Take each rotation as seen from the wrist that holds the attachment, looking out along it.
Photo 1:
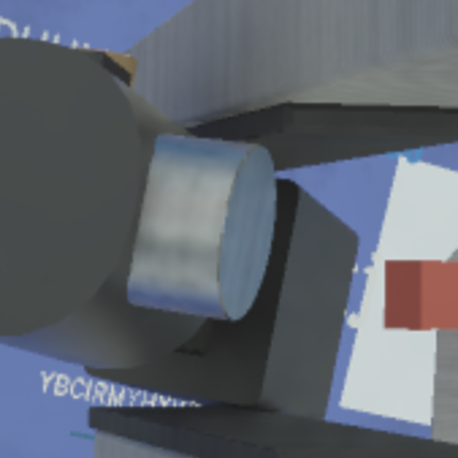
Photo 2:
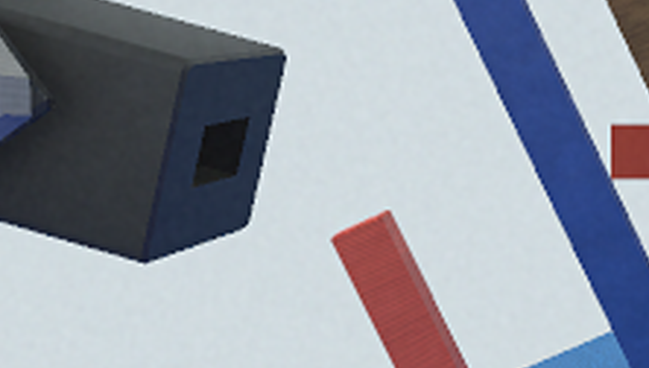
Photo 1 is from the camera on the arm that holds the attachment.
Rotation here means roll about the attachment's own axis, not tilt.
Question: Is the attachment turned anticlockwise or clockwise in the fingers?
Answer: Clockwise
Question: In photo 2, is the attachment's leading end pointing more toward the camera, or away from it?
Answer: Toward
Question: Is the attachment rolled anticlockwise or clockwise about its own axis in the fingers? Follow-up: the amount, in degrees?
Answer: 8° clockwise
